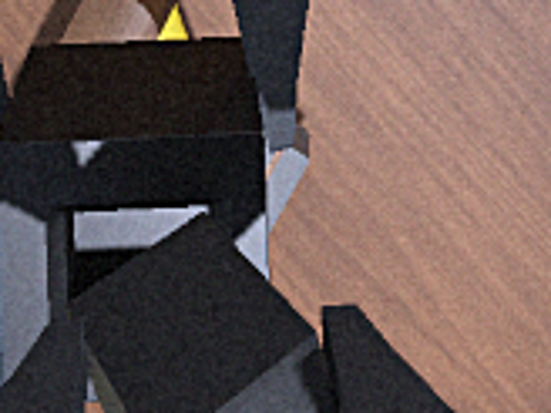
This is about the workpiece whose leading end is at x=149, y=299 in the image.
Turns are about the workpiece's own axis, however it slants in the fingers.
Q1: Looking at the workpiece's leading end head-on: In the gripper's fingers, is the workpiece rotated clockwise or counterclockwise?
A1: clockwise

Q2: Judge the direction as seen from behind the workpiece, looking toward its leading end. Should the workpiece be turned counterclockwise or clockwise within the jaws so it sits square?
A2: clockwise

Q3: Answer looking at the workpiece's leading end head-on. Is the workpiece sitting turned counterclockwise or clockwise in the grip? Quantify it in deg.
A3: clockwise, 17°

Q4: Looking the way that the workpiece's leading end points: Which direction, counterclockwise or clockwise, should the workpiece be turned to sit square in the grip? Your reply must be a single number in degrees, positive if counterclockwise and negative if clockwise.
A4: -17
